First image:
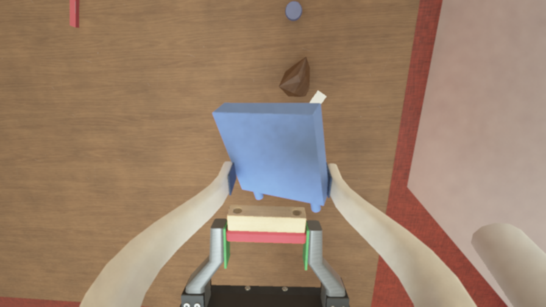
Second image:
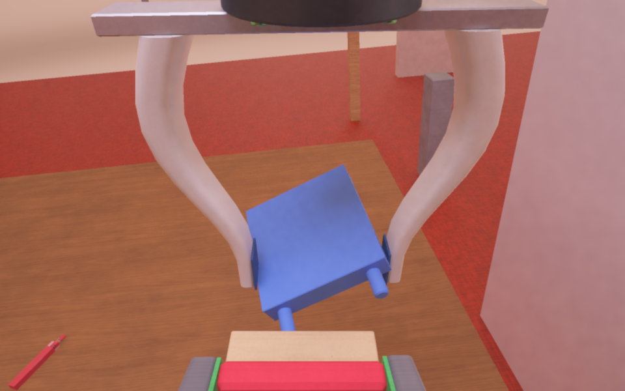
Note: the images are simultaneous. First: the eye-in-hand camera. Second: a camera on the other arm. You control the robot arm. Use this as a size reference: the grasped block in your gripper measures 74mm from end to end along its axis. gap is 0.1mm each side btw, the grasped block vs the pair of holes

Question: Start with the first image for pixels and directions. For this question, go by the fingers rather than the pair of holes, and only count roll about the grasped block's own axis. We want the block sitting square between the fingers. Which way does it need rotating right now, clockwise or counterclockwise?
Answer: It needs rotating counterclockwise, by 23°.
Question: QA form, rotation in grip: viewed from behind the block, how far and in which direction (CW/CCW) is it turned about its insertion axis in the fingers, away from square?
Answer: 23° CW
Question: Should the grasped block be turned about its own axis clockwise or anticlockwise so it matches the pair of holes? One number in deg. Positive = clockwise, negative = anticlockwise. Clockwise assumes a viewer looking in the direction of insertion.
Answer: -25
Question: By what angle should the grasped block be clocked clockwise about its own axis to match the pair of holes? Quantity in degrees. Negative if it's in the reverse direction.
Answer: -25
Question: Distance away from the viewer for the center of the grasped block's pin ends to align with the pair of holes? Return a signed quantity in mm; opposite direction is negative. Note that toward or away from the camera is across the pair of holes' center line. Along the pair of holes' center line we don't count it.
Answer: 2.3
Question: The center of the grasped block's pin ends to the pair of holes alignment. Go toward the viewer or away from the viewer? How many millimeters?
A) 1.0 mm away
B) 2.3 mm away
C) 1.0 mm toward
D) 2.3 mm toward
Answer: B
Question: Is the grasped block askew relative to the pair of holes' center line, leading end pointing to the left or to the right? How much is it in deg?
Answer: 13° right
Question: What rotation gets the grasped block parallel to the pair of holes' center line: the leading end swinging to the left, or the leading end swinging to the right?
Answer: left
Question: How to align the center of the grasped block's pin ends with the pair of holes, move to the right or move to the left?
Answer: left
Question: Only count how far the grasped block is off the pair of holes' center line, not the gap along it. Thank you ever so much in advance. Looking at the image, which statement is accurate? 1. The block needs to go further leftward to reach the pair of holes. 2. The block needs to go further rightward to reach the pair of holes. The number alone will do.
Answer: 1
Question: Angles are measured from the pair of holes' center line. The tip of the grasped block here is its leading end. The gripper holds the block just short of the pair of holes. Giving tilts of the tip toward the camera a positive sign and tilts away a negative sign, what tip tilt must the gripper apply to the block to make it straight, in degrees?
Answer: +12°
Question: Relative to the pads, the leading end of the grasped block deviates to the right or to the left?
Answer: right
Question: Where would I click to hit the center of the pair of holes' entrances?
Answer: (267, 211)
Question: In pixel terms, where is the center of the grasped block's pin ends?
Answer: (286, 202)
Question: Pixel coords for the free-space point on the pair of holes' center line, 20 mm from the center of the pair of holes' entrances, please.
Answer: (267, 188)
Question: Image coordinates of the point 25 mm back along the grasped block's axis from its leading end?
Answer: (279, 176)
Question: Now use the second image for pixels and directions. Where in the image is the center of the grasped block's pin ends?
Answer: (335, 315)
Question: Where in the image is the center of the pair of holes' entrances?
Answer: (302, 340)
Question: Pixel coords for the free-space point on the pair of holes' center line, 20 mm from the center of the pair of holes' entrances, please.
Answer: (303, 301)
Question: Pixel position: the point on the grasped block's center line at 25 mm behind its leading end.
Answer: (320, 267)
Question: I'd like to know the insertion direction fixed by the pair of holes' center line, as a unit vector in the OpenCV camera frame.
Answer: [0.01, 0.56, -0.83]
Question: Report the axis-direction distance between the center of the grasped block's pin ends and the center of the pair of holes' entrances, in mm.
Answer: 10.1
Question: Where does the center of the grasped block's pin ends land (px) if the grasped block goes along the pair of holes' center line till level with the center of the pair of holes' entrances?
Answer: (336, 336)
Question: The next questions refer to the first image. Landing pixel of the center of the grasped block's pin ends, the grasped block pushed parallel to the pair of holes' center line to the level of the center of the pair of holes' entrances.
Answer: (285, 214)
